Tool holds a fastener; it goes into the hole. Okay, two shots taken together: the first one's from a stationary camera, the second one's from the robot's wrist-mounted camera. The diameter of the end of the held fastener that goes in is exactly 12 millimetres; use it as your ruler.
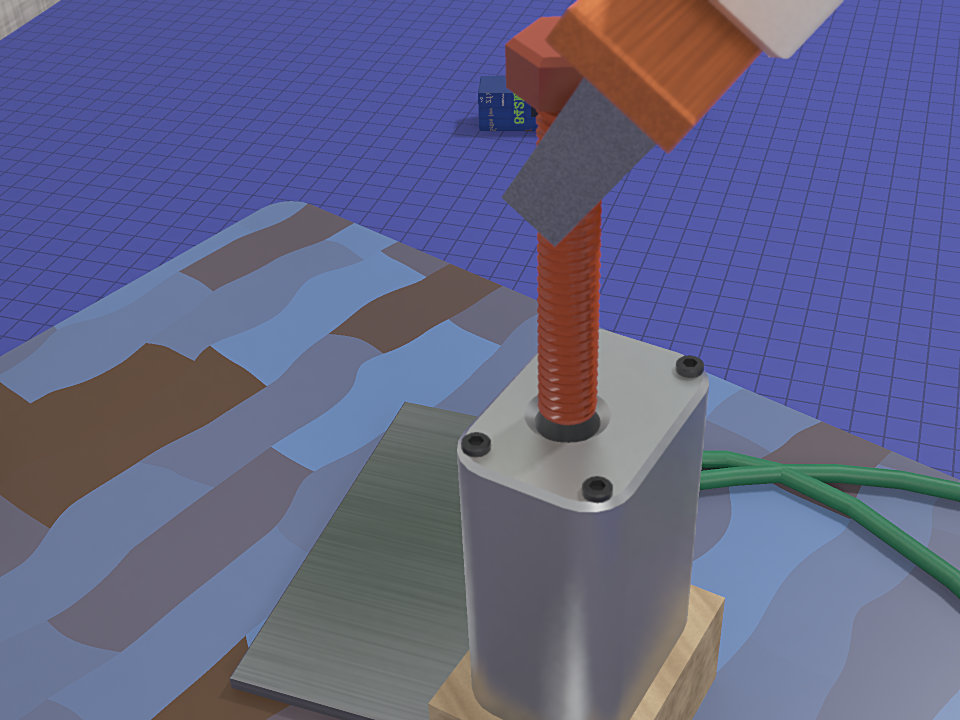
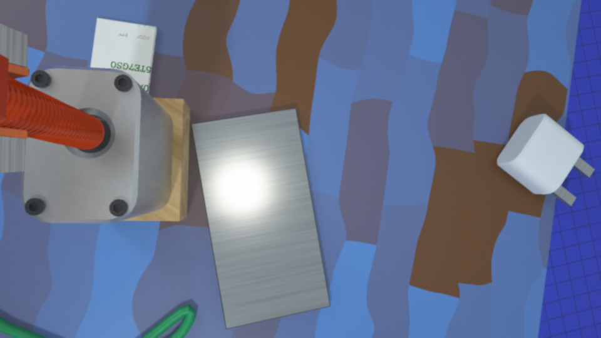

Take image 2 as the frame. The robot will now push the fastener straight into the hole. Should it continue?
Yes. It's lined up and straight, so push it straight in.
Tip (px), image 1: x=567, y=407
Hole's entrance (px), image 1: x=567, y=414
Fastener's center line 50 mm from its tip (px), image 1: x=569, y=188
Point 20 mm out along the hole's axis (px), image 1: x=568, y=334
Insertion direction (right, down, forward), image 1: [0.04, 0.79, 0.61]
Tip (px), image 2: x=86, y=132
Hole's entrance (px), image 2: x=88, y=133
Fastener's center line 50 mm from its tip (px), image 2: x=8, y=105
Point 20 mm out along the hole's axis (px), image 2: x=65, y=124
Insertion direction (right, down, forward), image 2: [-0.13, 0.04, 0.99]
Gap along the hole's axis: 1.7 mm
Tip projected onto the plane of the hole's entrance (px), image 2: x=88, y=133
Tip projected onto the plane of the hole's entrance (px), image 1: x=567, y=414
